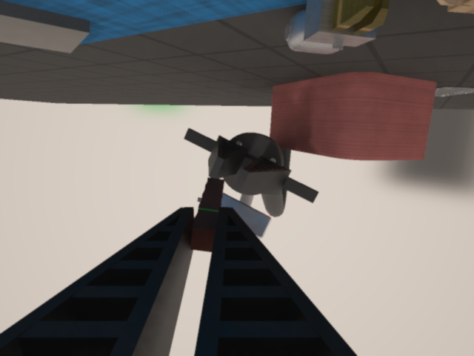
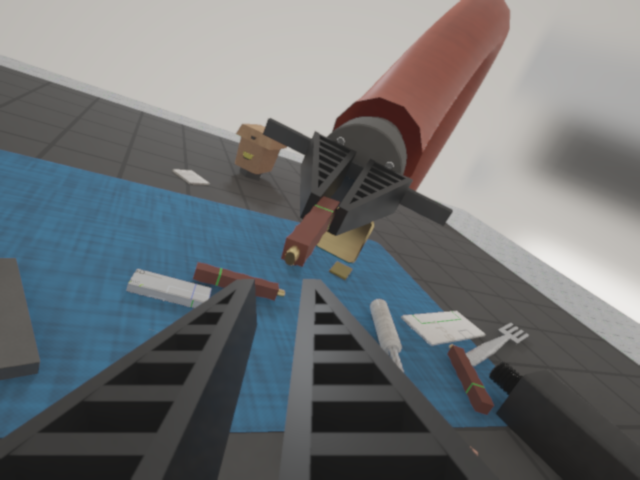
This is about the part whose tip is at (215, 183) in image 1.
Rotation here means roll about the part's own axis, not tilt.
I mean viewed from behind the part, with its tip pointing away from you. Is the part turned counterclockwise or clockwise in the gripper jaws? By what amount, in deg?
8.1° clockwise
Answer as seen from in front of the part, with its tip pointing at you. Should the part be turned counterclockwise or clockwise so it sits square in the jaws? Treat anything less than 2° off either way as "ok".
Clockwise
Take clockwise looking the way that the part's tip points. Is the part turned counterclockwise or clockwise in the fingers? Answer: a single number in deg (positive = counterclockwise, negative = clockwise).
-8.1
